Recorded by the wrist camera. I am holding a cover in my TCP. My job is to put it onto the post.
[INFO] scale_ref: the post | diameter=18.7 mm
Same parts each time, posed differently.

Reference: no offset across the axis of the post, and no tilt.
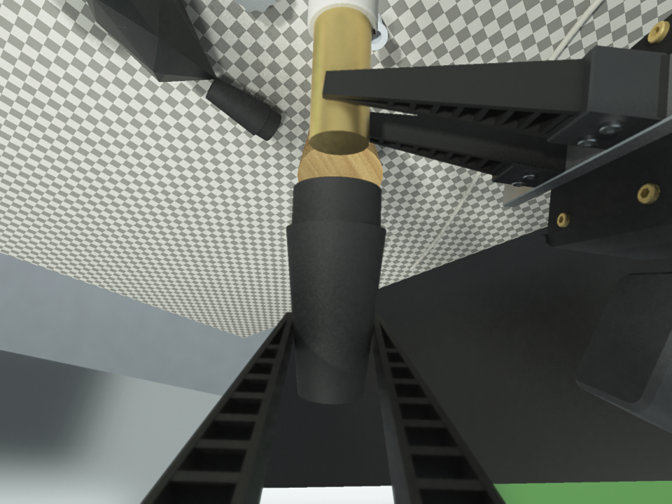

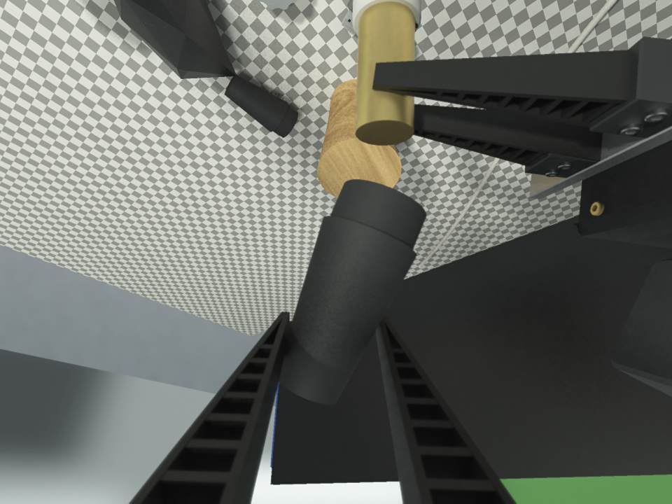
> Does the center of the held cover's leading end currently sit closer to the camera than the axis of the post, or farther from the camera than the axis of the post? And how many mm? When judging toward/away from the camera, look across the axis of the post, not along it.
closer, 3 mm

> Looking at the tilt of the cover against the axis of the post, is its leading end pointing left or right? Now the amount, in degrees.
right, 21°

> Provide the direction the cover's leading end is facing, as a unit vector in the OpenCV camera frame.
[0.39, -0.92, 0.10]

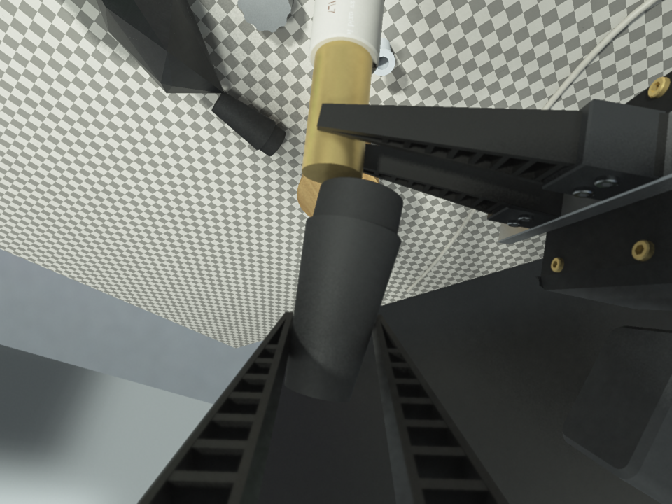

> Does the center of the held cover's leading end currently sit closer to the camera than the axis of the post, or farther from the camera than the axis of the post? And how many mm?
farther, 5 mm

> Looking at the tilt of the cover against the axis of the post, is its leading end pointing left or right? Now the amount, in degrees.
right, 7°

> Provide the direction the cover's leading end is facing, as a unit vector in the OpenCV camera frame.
[0.22, -0.95, 0.21]
